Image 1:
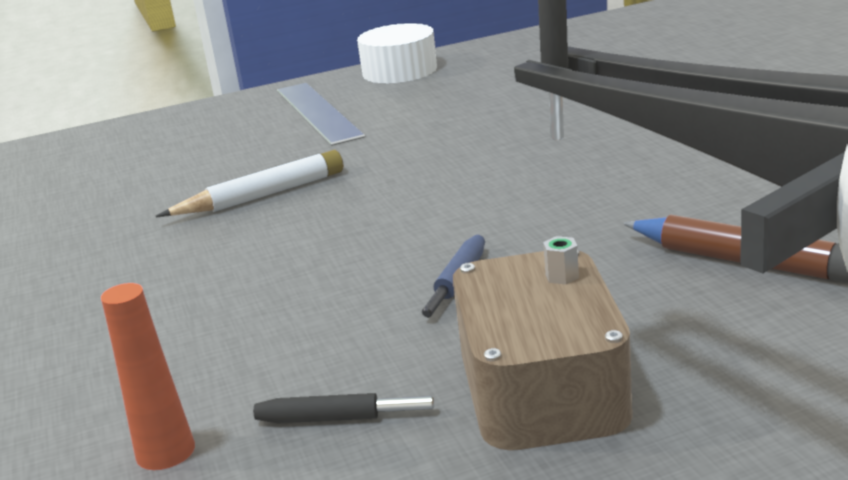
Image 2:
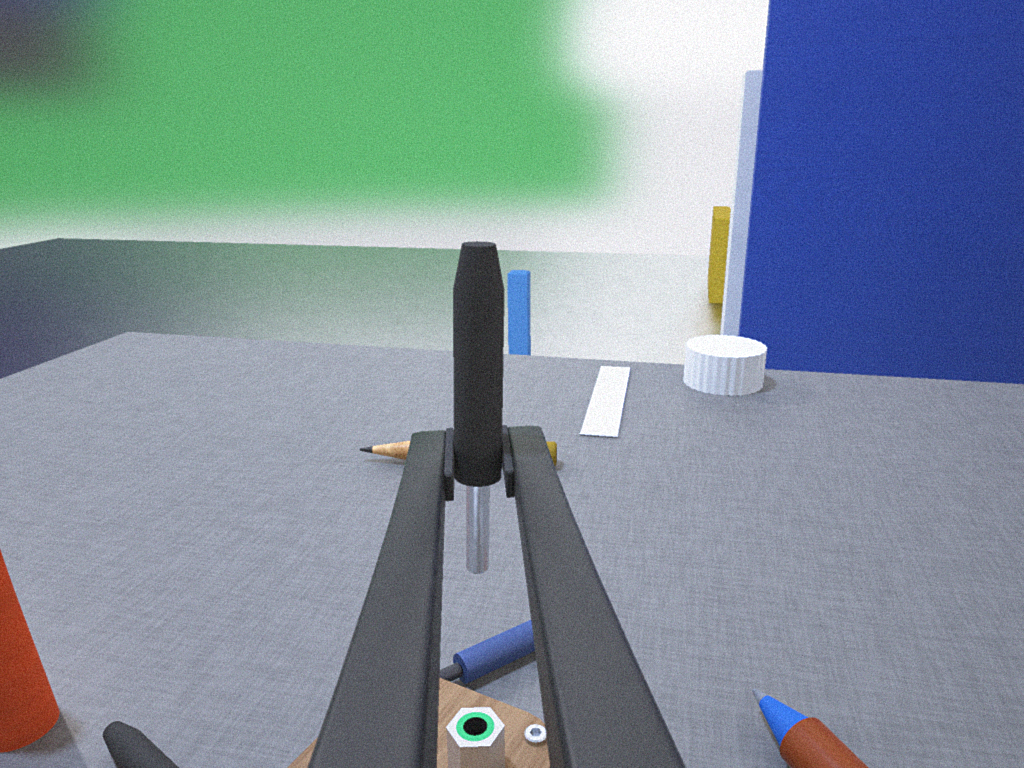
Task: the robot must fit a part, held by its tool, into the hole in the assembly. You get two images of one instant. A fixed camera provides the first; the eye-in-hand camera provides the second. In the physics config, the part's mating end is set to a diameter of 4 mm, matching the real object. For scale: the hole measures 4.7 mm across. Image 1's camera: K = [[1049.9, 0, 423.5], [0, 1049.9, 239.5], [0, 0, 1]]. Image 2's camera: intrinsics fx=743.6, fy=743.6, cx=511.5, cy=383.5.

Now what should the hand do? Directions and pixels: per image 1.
Move the part 1 mm left and 1 mm towards the camera. Then slide it straight in.
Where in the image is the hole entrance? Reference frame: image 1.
(560, 243)
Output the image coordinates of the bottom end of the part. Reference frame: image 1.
(557, 138)
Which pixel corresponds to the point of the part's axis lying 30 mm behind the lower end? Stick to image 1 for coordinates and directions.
(553, 39)
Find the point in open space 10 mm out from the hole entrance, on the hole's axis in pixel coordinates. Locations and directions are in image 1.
(558, 214)
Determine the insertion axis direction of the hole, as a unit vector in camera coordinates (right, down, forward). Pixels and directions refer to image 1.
[0.11, 0.89, 0.44]
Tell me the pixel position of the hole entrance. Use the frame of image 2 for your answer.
(475, 726)
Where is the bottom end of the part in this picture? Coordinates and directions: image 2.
(477, 569)
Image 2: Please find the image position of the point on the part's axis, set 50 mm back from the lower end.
(478, 285)
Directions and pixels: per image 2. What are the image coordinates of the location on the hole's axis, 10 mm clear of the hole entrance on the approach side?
(473, 683)
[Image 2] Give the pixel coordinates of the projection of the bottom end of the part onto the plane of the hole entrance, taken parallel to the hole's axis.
(482, 726)
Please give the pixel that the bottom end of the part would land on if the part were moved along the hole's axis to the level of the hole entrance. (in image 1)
(563, 242)
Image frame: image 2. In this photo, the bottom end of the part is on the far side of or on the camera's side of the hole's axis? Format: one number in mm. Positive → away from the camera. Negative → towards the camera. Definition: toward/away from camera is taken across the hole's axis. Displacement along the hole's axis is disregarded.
0
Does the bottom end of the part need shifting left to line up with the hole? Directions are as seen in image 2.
Yes
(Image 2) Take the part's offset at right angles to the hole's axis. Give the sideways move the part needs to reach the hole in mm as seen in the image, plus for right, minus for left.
-1 mm
